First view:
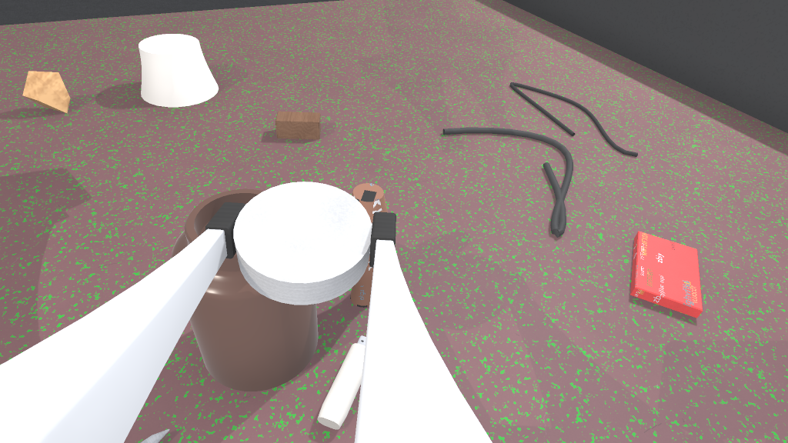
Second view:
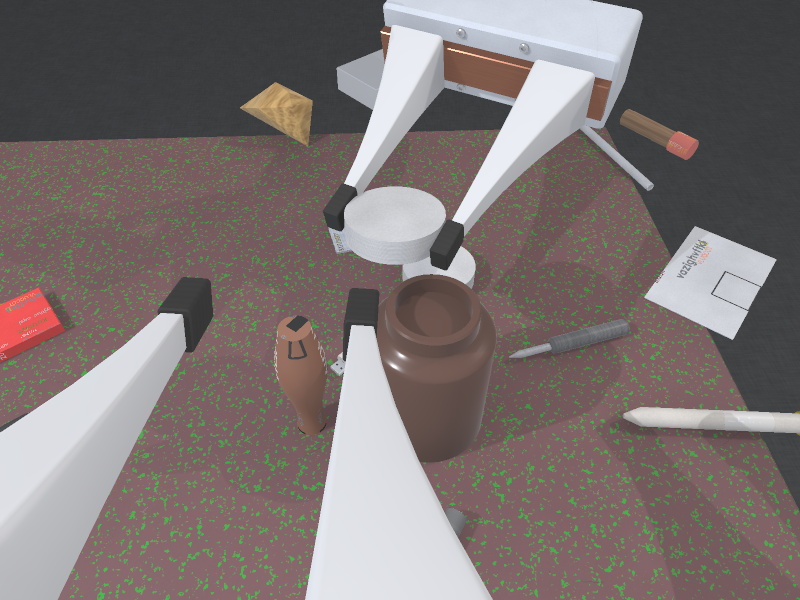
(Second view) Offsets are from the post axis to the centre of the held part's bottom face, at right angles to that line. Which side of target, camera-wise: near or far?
Far.
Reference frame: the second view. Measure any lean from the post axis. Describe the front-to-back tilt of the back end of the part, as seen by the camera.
Leaning away from the camera
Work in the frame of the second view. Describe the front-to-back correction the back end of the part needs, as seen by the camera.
Leaning toward the camera
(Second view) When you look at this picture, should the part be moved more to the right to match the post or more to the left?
right
